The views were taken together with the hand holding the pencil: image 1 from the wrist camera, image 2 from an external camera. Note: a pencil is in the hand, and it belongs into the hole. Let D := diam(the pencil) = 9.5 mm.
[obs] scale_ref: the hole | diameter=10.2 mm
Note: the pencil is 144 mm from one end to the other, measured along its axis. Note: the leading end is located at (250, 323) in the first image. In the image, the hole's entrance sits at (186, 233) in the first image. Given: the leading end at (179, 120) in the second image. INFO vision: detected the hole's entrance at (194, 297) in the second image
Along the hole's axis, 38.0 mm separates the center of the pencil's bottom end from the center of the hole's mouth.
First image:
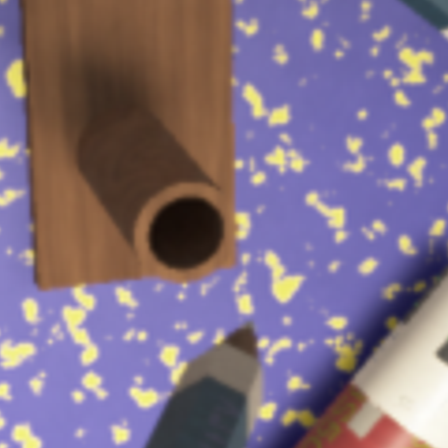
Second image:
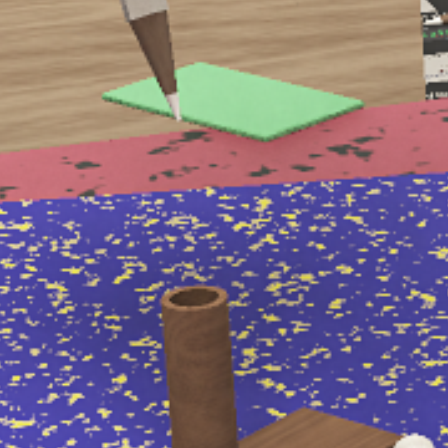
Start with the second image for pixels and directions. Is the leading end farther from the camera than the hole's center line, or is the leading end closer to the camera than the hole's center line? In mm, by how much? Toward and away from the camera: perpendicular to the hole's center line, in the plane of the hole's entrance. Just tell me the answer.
0.5 mm farther
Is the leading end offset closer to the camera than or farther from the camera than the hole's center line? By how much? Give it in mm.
0.5 mm farther
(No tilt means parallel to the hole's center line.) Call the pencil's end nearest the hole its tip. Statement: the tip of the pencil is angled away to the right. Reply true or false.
true
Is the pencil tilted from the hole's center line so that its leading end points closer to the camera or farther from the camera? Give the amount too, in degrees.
17.0 deg closer
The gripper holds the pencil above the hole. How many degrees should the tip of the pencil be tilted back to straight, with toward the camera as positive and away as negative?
-17.0°
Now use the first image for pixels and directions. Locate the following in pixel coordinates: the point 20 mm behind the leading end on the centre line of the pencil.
(227, 376)
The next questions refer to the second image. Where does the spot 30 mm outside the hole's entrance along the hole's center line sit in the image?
(183, 158)
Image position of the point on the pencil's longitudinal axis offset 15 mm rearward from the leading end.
(157, 50)
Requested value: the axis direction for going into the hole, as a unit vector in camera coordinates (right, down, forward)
[0.06, 0.98, 0.19]
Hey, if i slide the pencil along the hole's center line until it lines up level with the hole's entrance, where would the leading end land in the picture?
(192, 296)
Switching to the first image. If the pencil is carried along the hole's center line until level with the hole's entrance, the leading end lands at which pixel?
(181, 233)
